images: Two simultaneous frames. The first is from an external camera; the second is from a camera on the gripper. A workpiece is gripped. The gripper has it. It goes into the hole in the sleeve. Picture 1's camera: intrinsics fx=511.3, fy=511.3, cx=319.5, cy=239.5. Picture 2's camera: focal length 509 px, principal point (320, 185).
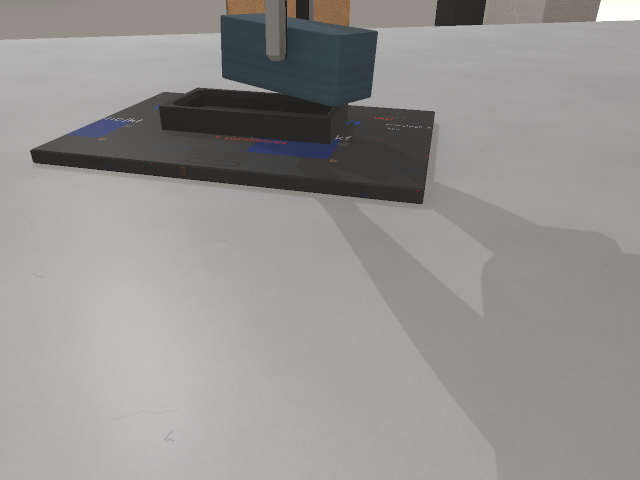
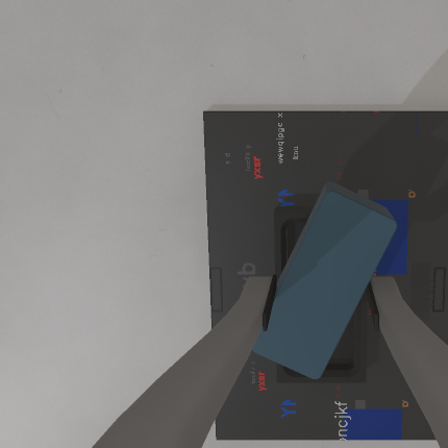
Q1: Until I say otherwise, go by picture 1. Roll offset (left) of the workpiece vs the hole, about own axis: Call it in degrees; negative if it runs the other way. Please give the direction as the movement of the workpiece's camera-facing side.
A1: 26

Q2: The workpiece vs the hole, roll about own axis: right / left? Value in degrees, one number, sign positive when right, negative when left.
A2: -26

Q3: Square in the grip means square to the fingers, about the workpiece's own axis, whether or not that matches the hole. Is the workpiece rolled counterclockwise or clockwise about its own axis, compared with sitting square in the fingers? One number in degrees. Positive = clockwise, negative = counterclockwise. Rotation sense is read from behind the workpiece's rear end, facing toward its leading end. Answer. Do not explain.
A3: 26

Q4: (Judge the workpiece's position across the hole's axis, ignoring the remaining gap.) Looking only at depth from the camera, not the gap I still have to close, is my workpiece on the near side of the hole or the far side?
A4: It's on the near side.

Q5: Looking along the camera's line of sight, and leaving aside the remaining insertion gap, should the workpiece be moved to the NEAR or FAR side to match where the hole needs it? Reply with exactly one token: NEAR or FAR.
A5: FAR

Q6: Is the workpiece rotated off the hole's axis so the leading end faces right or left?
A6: left

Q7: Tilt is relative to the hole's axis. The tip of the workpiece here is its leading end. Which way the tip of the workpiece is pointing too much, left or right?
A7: It points too much to the left.
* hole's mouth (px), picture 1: (257, 101)
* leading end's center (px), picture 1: (293, 86)
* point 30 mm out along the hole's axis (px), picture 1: (253, 14)
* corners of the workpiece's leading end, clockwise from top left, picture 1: (219, 77), (262, 70), (373, 97), (333, 107)
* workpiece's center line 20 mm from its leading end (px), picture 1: (296, 27)
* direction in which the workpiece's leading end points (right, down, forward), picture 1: [-0.06, 0.87, 0.48]
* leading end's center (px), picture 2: (323, 266)
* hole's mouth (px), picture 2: (321, 299)
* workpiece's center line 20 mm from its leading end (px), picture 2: (323, 285)
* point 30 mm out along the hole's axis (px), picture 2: (321, 340)
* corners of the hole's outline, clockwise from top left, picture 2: (285, 223), (357, 223), (355, 372), (287, 372)
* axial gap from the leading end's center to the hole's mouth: 6.5 mm
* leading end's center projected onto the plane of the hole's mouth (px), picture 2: (323, 260)
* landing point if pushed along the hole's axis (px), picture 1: (294, 104)

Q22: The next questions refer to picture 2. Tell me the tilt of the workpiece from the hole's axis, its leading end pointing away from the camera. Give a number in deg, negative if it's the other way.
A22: 3
